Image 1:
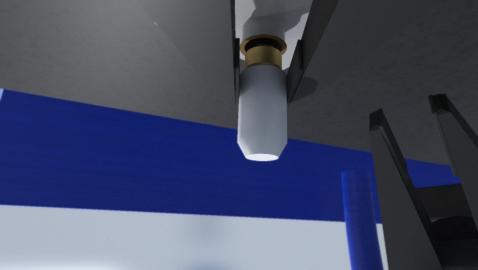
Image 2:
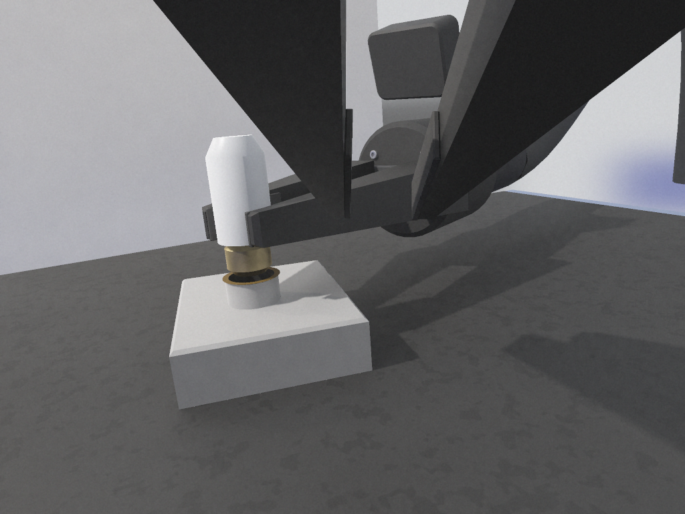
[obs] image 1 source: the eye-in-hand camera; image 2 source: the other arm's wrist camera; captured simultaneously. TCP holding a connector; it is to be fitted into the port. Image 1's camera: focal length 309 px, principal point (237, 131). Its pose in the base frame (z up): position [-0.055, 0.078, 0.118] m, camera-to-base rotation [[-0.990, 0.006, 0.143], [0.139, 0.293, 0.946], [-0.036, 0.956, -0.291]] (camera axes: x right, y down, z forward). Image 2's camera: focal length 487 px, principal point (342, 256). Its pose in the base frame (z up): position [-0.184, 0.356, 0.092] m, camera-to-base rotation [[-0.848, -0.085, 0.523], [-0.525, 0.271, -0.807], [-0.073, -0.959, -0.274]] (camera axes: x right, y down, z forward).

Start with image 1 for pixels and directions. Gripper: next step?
It's lined up and straight, so push it straight in.
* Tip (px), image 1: (263, 51)
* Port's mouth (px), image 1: (263, 48)
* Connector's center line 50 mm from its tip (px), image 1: (262, 147)
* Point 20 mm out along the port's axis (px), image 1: (262, 84)
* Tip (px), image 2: (250, 271)
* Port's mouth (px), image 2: (251, 275)
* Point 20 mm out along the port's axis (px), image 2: (245, 228)
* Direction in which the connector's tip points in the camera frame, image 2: [0.07, 0.96, 0.28]
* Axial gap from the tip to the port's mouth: 2 mm
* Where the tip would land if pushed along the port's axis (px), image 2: (251, 275)
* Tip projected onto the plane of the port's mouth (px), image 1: (263, 48)
